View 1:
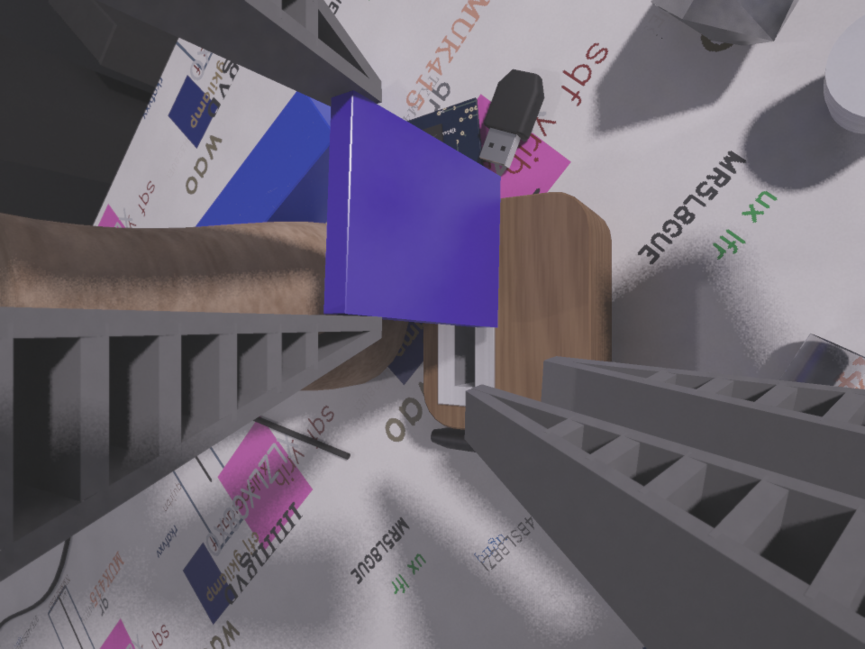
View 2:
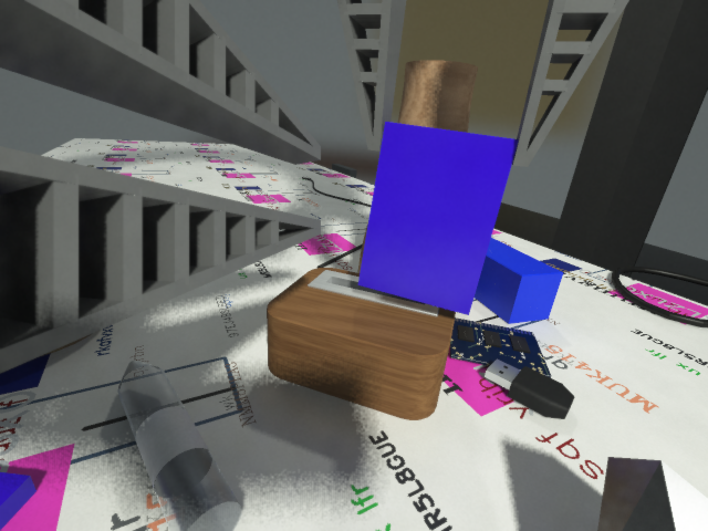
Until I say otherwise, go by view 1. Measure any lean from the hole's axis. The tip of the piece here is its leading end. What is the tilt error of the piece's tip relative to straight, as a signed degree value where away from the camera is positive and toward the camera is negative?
-5°

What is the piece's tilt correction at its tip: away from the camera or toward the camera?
The tip needs 5° away from the camera.

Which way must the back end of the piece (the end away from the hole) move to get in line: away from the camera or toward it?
Toward it

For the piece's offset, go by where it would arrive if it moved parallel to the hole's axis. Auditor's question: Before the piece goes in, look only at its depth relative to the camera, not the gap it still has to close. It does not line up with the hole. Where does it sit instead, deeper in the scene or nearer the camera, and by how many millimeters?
Nearer the camera, 8.9 mm

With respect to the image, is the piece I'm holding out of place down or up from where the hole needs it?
up

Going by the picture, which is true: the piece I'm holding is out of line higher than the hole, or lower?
higher

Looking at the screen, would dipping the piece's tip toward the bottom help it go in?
No

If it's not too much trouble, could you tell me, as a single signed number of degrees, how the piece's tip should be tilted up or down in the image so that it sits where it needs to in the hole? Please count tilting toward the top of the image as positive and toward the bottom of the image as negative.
+2°

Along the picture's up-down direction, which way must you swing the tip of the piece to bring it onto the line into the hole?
Upward
